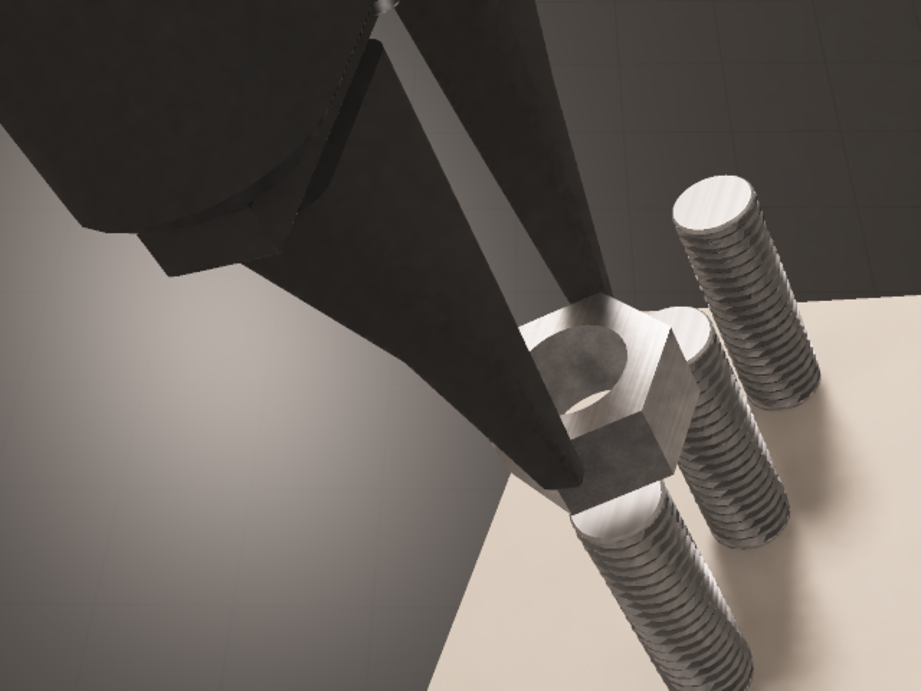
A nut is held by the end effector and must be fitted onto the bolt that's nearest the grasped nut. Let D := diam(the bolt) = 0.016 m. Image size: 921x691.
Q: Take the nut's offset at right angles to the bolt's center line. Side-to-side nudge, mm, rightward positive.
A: -3.2 mm
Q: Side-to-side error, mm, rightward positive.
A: 3.2 mm
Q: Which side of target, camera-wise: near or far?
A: Near.
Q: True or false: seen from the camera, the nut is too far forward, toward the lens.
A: True
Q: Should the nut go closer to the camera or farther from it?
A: Farther
